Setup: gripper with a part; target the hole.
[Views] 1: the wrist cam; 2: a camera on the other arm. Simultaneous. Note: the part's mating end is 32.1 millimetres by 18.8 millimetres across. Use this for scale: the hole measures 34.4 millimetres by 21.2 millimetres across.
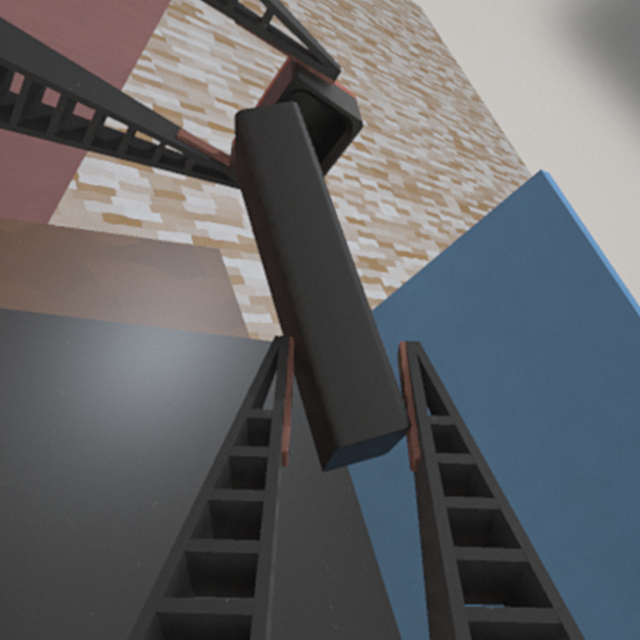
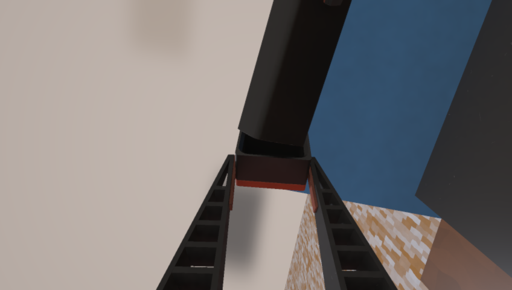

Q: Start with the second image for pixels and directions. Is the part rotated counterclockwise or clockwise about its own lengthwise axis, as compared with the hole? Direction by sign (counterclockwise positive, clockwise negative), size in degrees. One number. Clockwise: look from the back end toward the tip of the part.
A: 34
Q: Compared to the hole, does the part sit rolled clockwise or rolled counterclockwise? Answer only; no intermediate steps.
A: counterclockwise
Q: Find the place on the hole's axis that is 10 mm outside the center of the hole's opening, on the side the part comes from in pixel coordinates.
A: (275, 127)
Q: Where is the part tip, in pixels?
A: (271, 137)
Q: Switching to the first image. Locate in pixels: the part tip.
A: (265, 142)
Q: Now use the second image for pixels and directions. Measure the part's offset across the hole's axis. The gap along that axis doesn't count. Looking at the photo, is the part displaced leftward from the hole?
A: Yes
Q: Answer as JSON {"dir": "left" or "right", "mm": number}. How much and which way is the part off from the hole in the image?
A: {"dir": "left", "mm": 1.6}
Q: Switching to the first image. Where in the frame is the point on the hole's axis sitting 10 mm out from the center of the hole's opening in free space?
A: (295, 165)
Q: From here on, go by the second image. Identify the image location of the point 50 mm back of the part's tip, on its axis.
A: (301, 37)
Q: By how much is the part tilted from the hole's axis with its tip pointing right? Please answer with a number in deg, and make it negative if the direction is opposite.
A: -12
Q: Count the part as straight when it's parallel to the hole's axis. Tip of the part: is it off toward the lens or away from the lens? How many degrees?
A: Toward the lens, 27°
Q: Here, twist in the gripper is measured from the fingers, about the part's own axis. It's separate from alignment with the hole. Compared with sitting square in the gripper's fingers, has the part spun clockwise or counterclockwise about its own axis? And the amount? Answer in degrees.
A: clockwise, 4°
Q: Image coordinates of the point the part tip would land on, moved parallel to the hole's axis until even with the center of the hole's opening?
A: (269, 155)
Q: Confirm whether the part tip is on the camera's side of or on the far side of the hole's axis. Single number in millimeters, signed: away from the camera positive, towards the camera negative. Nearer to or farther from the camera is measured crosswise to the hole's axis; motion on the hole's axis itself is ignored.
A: -12.4
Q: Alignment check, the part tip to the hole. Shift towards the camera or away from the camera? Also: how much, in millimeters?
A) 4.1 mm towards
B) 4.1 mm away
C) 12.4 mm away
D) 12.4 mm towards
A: C
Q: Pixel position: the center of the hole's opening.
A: (273, 141)
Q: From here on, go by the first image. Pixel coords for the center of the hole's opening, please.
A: (294, 150)
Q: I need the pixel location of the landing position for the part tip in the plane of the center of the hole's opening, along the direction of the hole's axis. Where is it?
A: (265, 126)
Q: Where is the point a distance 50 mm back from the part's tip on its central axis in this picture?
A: (311, 285)
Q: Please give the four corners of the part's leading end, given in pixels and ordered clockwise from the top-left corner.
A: (233, 109), (299, 99), (291, 169), (235, 179)
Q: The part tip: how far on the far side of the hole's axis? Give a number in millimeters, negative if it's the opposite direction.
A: -8.6
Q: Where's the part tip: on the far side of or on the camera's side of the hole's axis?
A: camera's side
